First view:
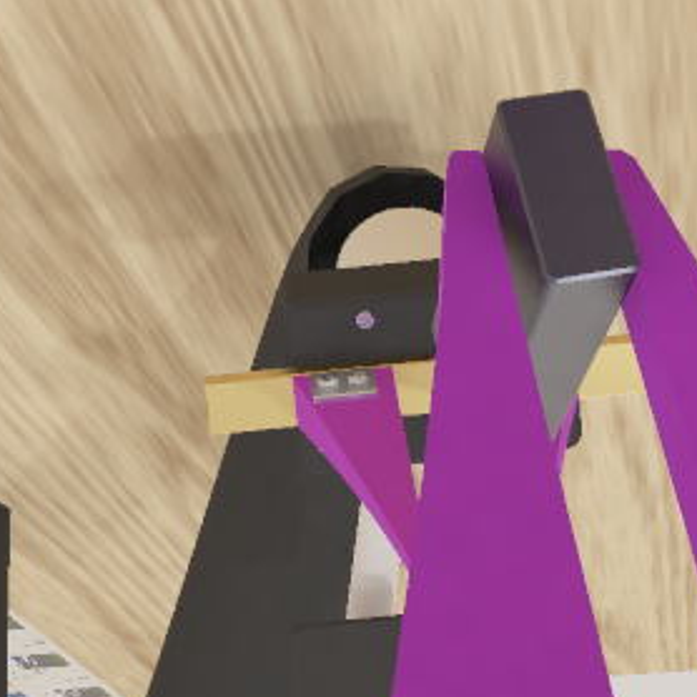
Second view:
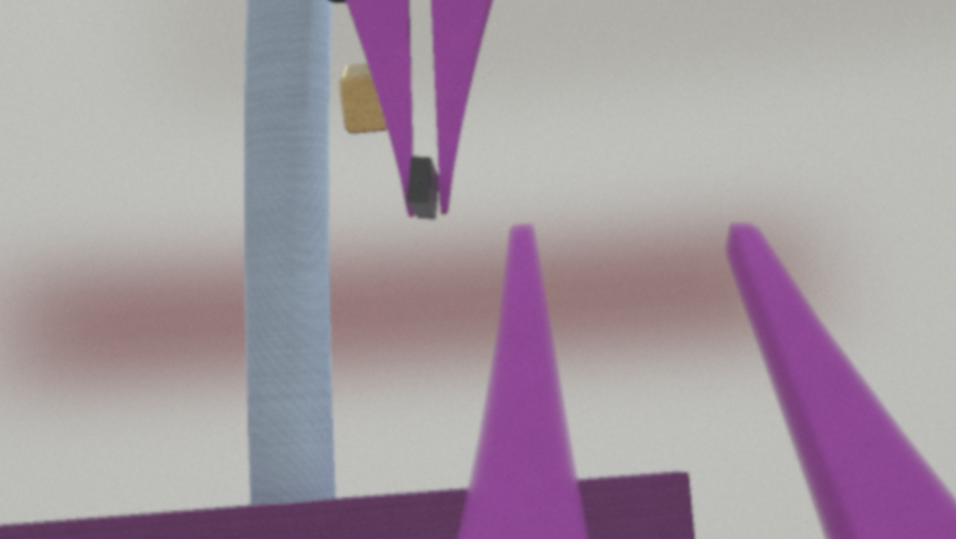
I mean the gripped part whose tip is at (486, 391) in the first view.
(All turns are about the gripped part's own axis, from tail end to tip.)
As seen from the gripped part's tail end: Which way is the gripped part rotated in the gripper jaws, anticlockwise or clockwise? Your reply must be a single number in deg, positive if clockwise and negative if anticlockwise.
-9
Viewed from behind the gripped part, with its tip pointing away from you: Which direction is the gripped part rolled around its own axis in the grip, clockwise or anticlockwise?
anticlockwise
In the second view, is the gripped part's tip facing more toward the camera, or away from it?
toward
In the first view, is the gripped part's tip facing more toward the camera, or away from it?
away
